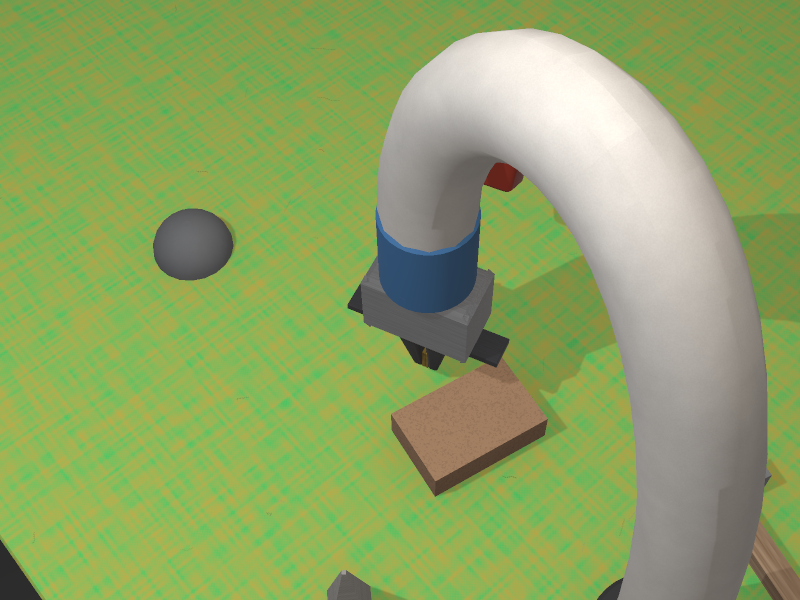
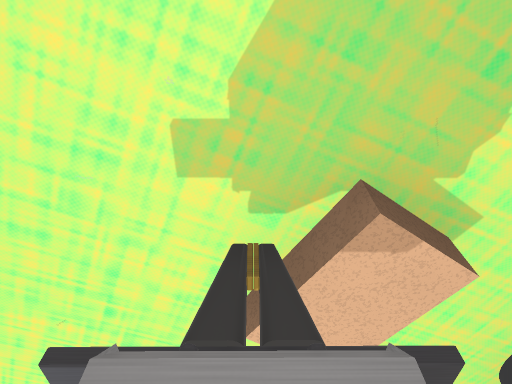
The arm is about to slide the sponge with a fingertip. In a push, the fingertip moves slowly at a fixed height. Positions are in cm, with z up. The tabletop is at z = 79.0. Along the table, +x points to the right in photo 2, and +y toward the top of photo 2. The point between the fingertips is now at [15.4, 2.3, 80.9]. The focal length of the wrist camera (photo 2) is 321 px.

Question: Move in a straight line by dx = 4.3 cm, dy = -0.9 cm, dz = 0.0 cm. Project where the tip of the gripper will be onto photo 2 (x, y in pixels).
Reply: [345, 262]

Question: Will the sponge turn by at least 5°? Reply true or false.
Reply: true

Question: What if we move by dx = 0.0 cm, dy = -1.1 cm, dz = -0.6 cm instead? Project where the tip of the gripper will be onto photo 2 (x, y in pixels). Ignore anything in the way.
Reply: [253, 257]

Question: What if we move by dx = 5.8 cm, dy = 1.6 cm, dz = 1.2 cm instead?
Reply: [401, 237]

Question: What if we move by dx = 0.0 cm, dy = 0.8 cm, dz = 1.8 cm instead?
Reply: [252, 265]
